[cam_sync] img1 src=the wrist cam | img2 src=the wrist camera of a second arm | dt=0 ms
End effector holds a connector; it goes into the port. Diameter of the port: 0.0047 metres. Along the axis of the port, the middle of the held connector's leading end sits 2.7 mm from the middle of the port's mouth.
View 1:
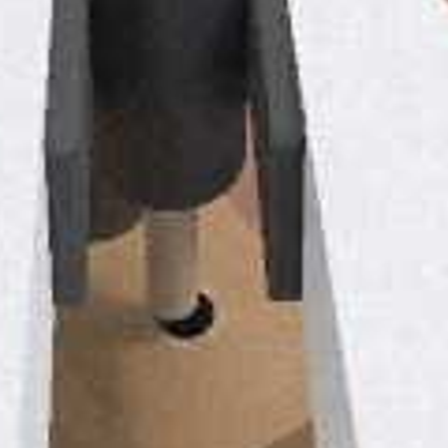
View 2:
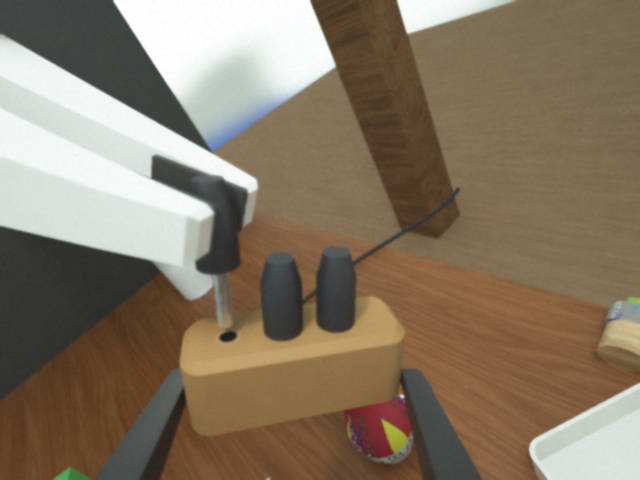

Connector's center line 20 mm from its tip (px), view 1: [170, 132]
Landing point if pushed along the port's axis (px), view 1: [172, 323]
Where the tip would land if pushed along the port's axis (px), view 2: [227, 333]
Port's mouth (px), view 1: [185, 313]
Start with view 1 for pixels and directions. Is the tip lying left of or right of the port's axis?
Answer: Left
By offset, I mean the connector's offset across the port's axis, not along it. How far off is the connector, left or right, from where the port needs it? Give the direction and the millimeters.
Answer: 1.0 mm left
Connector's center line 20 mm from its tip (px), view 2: [217, 256]
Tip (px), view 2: [226, 325]
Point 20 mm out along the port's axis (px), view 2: [219, 269]
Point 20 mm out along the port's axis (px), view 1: [184, 147]
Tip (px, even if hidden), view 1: [172, 302]
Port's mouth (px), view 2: [228, 336]
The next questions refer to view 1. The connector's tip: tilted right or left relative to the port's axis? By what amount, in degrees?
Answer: 0°
